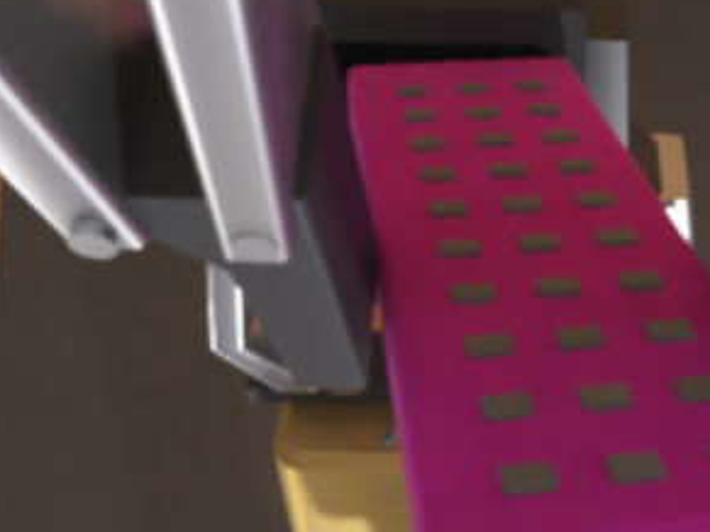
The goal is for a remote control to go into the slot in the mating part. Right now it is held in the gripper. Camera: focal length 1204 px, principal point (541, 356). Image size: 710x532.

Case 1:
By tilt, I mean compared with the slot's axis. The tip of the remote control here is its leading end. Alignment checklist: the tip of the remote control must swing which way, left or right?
right
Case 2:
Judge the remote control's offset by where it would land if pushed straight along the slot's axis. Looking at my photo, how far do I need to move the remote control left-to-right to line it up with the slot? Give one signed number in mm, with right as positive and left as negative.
-5.2 mm
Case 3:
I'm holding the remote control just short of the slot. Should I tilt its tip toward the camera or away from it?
Toward the camera.
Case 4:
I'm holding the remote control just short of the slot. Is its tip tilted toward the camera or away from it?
Away from the camera.
